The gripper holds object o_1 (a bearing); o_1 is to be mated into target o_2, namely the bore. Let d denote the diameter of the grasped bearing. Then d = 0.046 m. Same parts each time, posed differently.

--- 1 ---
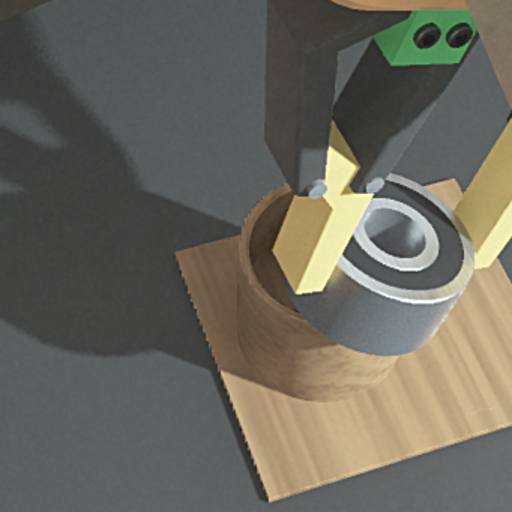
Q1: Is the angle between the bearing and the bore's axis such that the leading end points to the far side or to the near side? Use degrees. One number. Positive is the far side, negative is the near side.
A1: -11
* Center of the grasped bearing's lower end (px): (363, 288)
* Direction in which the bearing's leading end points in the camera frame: [-0.33, 0.61, 0.72]

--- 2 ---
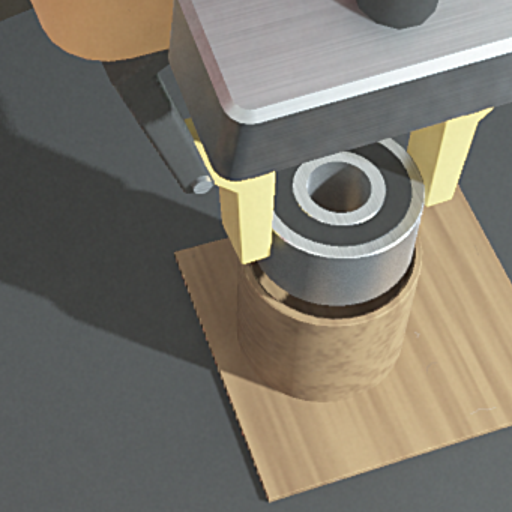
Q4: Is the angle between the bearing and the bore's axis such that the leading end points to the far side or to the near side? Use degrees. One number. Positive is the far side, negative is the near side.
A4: 0
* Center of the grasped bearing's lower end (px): (332, 236)
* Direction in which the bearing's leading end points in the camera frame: [-0.06, 0.53, 0.85]

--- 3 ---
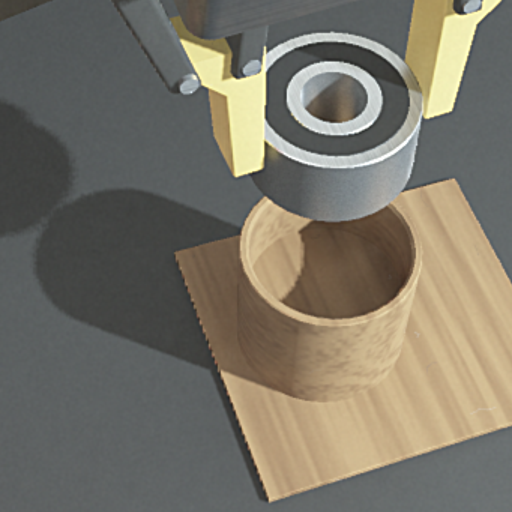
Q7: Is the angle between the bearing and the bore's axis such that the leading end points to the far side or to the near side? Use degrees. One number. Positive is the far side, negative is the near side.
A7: 1
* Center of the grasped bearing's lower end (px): (329, 153)
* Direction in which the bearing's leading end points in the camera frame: [-0.04, 0.52, 0.85]

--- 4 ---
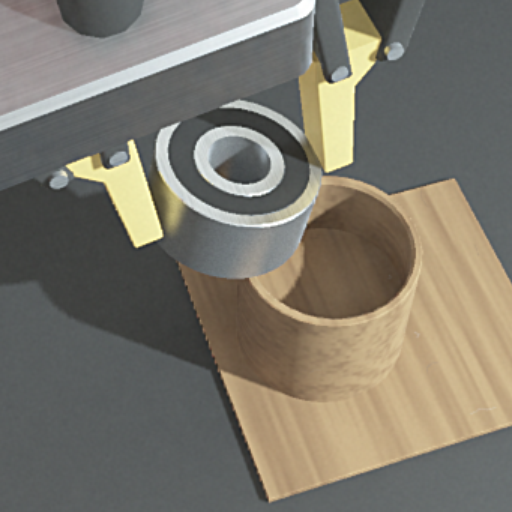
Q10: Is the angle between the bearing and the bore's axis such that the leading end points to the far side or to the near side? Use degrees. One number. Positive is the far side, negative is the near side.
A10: -5
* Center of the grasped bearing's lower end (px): (223, 213)
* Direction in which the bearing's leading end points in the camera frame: [-0.24, 0.57, 0.79]

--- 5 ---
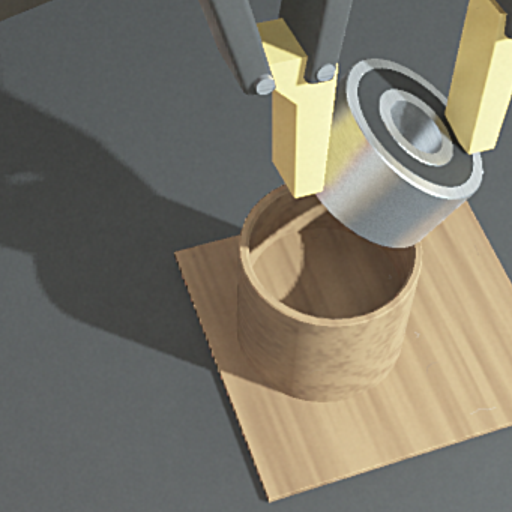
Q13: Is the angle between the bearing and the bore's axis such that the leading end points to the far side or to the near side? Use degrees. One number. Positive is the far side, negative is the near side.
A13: -12
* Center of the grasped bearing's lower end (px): (364, 177)
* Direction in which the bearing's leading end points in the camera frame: [-0.58, 0.52, 0.63]

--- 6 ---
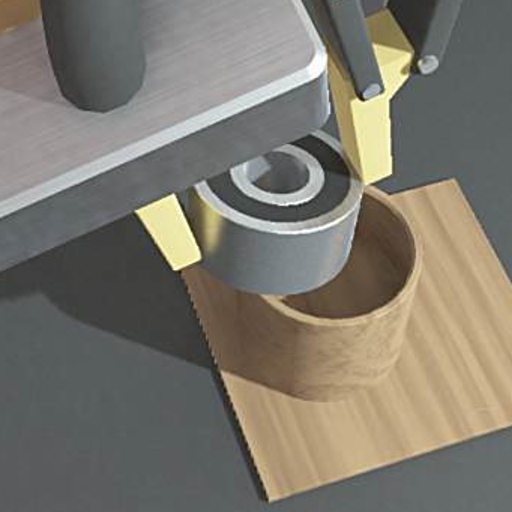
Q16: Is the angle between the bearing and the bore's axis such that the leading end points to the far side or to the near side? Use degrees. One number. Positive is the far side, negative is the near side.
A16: -11
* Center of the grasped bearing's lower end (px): (267, 235)
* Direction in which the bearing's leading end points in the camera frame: [-0.13, 0.67, 0.73]

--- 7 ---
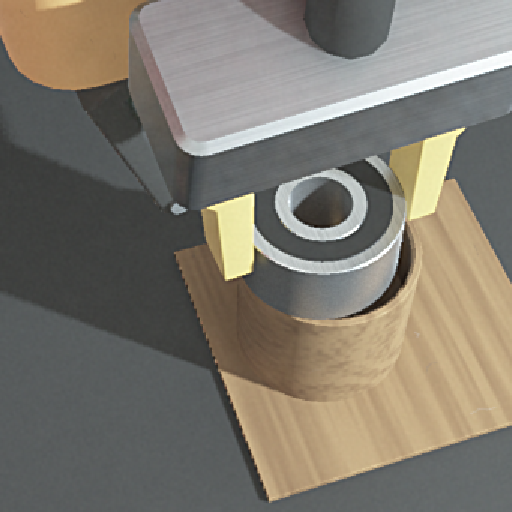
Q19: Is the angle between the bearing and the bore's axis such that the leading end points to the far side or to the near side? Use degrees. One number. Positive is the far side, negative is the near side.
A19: 0
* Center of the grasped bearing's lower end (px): (317, 251)
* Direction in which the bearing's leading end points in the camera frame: [-0.04, 0.53, 0.85]

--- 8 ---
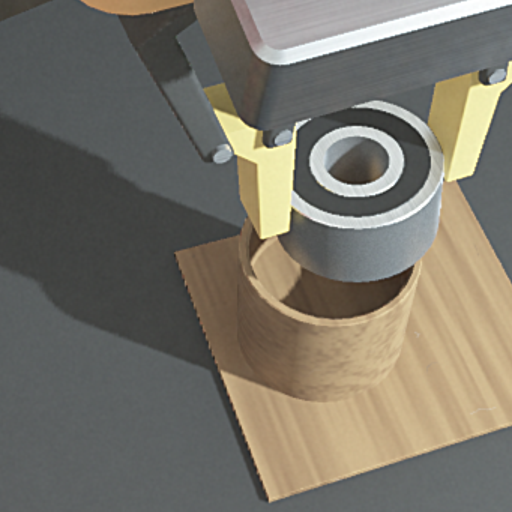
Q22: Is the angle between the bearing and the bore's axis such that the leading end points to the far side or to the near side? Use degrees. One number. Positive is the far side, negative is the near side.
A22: -2
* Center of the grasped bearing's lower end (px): (356, 215)
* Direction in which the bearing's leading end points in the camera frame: [0.02, 0.57, 0.82]
